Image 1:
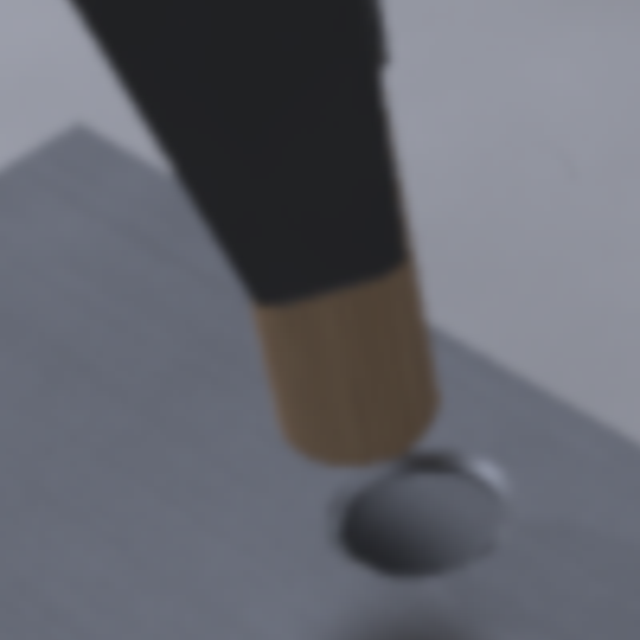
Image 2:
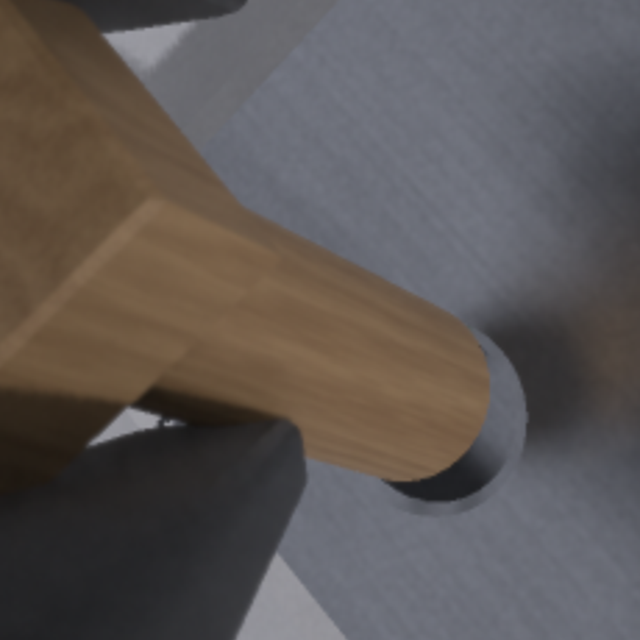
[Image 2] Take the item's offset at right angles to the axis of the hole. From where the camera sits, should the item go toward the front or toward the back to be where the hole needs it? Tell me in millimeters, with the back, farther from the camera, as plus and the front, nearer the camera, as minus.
+3.2 mm

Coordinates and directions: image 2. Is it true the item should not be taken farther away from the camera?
No

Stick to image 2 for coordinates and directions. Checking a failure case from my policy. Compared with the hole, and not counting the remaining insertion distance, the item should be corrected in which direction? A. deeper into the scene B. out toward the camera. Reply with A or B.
A

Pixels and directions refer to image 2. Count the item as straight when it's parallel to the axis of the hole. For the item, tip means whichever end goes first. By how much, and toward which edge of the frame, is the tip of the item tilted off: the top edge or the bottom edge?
9° toward the bottom edge

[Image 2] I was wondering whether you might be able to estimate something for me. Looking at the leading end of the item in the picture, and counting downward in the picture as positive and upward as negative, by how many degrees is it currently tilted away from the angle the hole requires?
+9°

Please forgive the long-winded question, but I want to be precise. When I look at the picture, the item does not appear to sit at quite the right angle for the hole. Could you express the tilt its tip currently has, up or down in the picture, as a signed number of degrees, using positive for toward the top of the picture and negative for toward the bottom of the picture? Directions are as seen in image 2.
-9°

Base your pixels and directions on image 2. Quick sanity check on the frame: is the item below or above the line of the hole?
Above

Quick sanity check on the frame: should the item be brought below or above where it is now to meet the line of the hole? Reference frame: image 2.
Below

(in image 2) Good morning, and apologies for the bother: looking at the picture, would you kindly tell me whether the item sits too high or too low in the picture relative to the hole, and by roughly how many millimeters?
Too high, by 2.0 mm
